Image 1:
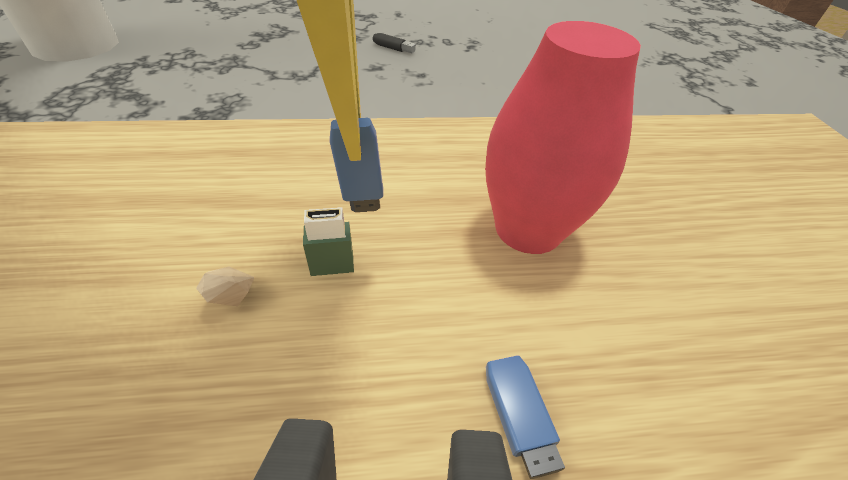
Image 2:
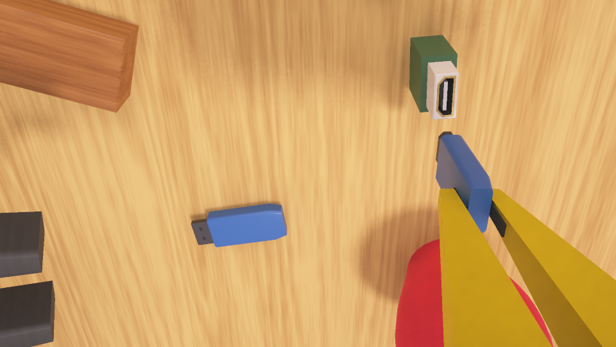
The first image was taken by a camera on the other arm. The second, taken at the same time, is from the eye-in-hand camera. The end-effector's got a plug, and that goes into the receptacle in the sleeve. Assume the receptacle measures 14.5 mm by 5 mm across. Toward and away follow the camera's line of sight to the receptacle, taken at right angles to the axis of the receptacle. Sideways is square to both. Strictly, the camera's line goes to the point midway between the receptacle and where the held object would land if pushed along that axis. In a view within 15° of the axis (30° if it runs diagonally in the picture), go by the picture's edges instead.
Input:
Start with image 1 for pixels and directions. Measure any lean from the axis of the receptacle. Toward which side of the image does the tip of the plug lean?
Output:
Right
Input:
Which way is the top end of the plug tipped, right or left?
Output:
It's tipped left.
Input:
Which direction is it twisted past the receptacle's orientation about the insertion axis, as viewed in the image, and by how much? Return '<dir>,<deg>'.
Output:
clockwise,5
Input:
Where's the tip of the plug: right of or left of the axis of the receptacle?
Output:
Right
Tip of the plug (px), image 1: [365, 209]
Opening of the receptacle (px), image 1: [323, 214]
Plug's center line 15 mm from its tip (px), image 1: [361, 184]
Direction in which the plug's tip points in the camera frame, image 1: [0.02, 0.68, 0.74]
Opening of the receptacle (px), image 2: [445, 97]
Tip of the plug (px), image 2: [442, 147]
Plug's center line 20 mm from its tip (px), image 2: [456, 171]
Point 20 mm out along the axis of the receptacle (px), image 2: [459, 120]
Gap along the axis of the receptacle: 1.9 mm
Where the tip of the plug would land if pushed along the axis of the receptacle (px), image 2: [441, 145]
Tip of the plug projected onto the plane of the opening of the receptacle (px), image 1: [366, 211]
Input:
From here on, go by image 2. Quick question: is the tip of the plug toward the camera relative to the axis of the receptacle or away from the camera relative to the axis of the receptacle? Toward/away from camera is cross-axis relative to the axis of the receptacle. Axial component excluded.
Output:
Away
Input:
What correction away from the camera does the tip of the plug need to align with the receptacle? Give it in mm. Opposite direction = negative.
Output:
-17.9
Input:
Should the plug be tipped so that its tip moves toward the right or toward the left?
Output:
Its tip should move toward the right.
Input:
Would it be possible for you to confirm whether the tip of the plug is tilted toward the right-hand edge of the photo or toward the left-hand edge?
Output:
It is tilted toward the left-hand edge.
